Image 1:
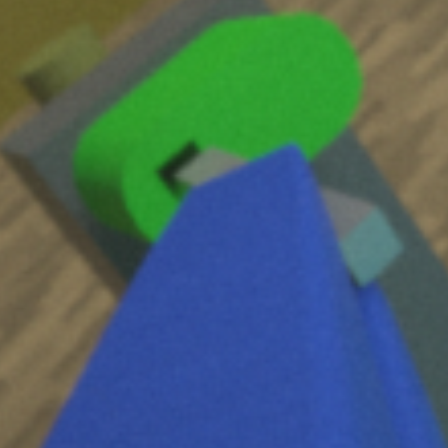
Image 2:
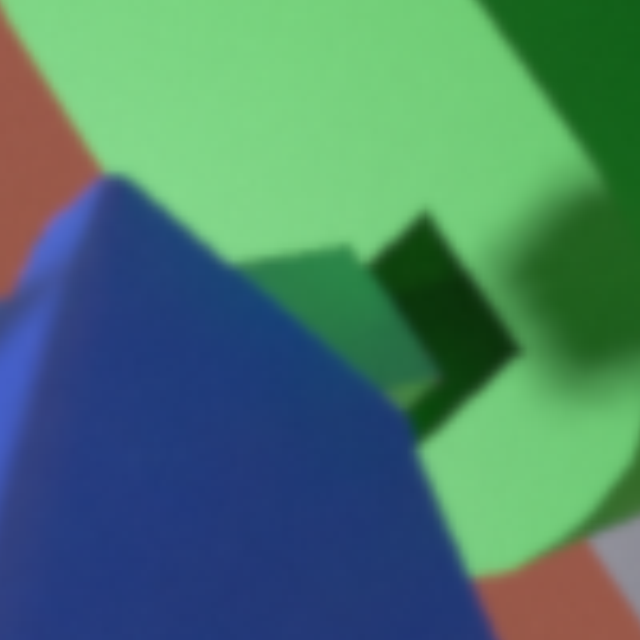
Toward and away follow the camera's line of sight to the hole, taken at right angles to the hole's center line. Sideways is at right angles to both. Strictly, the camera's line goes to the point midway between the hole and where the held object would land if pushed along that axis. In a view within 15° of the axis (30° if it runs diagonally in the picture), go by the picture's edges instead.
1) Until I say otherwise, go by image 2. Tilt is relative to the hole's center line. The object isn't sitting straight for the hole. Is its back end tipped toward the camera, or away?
Toward
